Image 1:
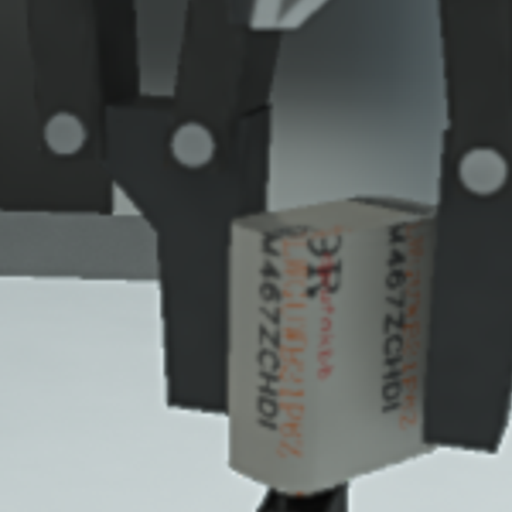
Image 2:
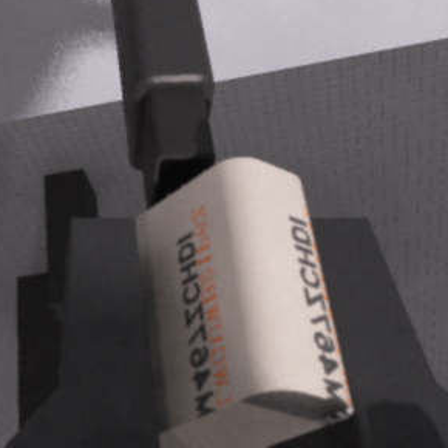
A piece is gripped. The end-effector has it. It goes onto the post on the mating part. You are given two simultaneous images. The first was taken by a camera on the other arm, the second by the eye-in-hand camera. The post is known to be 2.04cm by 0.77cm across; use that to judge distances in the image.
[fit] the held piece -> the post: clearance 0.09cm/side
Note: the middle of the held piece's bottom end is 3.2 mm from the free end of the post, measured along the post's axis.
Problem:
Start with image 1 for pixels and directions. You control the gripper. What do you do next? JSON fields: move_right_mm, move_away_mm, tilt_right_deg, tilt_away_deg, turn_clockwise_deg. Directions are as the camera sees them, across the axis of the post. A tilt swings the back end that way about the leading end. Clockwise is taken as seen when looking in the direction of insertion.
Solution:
{"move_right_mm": -3.2, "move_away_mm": -1.3, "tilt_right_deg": 2, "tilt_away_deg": 0, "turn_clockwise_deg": -35}
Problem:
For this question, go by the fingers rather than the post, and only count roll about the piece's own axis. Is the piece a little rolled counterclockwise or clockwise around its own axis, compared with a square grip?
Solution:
Clockwise
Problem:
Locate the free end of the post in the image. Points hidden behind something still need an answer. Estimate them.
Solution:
(305, 484)
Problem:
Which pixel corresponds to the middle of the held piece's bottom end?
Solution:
(334, 456)
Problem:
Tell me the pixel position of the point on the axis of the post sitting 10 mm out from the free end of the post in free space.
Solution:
(310, 401)
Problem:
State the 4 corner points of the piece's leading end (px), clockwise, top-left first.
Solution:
(213, 465), (369, 418), (452, 447), (295, 499)
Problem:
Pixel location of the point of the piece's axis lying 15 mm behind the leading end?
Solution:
(338, 330)
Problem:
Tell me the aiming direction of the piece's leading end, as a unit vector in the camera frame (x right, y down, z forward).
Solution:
[0.00, 0.98, 0.20]
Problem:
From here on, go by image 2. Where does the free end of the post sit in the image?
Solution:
(180, 194)
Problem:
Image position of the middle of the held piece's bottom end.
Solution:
(207, 208)
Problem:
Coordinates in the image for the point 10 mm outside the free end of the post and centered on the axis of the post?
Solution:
(191, 261)
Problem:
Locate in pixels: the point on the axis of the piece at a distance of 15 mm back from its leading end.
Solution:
(222, 316)
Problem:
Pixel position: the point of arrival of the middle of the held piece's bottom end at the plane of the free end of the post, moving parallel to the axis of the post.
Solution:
(203, 187)
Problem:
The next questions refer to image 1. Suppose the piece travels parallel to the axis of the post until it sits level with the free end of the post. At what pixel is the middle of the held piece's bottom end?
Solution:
(333, 482)
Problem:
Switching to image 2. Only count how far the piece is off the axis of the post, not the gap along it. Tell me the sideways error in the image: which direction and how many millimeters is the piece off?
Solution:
Right, 3.2 mm
